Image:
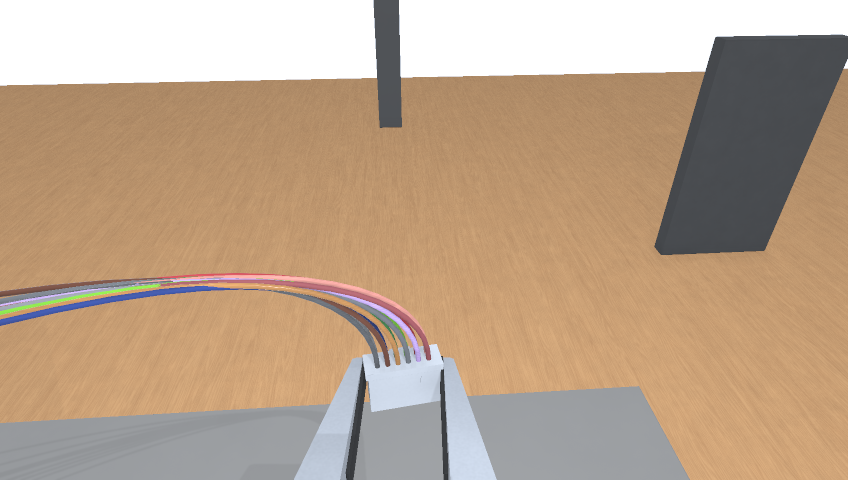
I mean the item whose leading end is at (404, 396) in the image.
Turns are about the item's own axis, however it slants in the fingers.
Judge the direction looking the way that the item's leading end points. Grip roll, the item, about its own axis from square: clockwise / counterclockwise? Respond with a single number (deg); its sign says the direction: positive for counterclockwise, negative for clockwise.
12

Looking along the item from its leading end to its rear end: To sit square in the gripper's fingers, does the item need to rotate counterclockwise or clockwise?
Counterclockwise
